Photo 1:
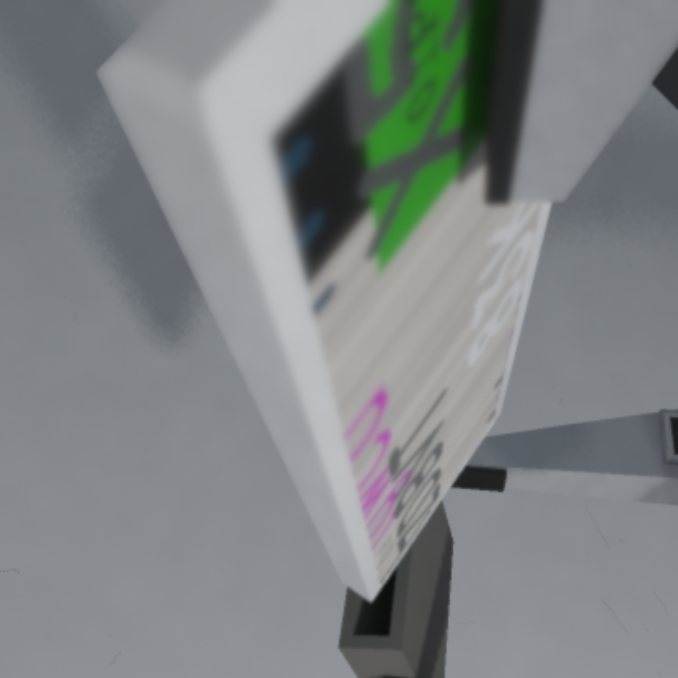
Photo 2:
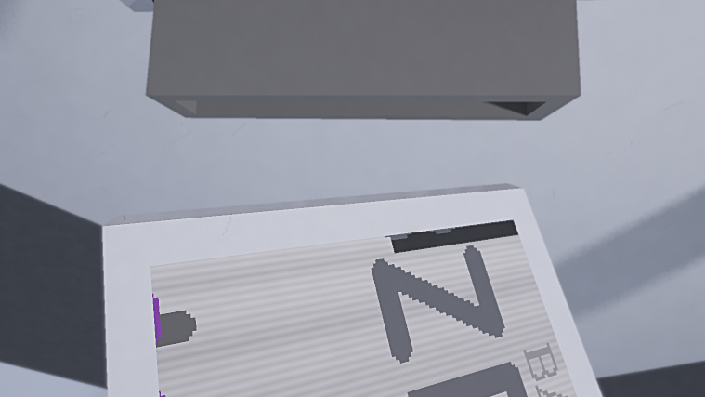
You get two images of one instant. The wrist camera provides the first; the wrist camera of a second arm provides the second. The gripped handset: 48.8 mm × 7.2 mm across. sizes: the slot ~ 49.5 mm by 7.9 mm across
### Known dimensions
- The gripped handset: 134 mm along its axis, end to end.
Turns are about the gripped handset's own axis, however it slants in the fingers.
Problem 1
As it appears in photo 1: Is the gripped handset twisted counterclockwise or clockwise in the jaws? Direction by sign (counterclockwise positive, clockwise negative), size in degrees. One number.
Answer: -30
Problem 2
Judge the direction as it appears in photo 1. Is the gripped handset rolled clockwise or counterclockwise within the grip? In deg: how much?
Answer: Clockwise, 30°
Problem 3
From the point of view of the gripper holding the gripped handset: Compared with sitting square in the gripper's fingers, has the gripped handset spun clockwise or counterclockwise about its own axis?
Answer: Clockwise
